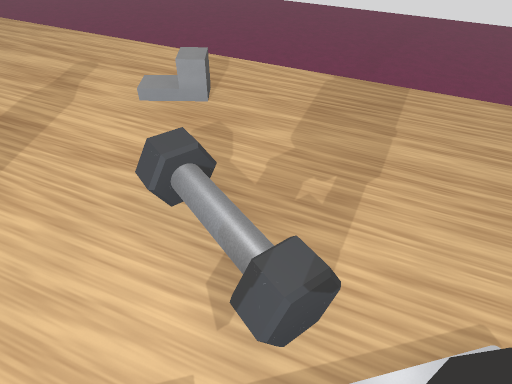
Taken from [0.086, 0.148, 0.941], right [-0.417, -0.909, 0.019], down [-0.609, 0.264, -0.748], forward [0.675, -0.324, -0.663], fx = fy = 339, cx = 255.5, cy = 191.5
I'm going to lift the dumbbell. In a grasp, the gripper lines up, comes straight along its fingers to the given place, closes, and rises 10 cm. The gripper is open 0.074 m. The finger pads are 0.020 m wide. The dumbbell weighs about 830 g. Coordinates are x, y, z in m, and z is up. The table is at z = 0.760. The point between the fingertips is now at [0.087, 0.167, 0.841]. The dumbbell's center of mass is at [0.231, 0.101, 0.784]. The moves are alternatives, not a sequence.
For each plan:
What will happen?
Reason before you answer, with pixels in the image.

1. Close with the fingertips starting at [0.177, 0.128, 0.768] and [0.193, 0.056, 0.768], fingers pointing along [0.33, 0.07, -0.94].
Open fingertips: [212, 319] and [311, 254]
Their height above the table: 0.008 m
Way in: clear.
The fingers overlap it by 0.047 m from their tips.
Width at the pads: 0.056 m
Once gripped, the pads press on it head-on.
Weight: about 830 g
Center of mass: [222, 218]
That's more twist than the pads can resist.
Answer: It swings in the fingers, since they grip too far from its center of mass.

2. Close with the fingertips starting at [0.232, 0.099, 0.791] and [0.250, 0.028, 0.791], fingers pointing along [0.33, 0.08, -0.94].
Open fingertips: [224, 209] and [306, 166]
Their height above the table: 0.031 m
Way in: a finger hits the dumbbell at [231, 216].
Answer: A finger hits the dumbbell on the way in.

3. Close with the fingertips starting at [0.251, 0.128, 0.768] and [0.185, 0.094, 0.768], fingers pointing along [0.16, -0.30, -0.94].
Open fingertips: [176, 227] and [263, 285]
Their height above the table: 0.008 m
Way in: a finger hits the dumbbell at [257, 266].
Answer: A finger hits the dumbbell on the way in.

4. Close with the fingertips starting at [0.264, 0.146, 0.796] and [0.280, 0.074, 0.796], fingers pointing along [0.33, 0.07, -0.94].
Open fingertips: [137, 191] and [233, 152]
Their height above the table: 0.036 m
Way in: clear.
The fingers overlap it by 0.004 m from their tips.
They meet a corner or a slope.
That's too steep for friction to hold.
Answer: It slips out of the fingers as they lift.

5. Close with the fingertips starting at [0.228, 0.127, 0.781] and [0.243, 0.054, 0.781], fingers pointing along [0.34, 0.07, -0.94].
Open fingertips: [185, 237] and [278, 191]
Their height above the table: 0.021 m
Way in: clear.
The fingers overlap it by 0.020 m from their tips.
Width at the pads: 0.023 m
Once gripped, the pads press on it head-on.
Weight: about 830 g
Center of mass: [222, 218]
The pads can hold that.
Answer: It's held firmly, and lifts cleanly.

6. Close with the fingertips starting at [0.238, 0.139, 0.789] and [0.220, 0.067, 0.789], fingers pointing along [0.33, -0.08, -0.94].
Open fingertips: [159, 223] and [278, 209]
Their height above the table: 0.029 m
Way in: clear.
The fingers overlap it by 0.011 m from their tips.
They meet a corner or a slope.
That's too steep for friction to hold.
Answer: It slips out of the fingers as they lift.
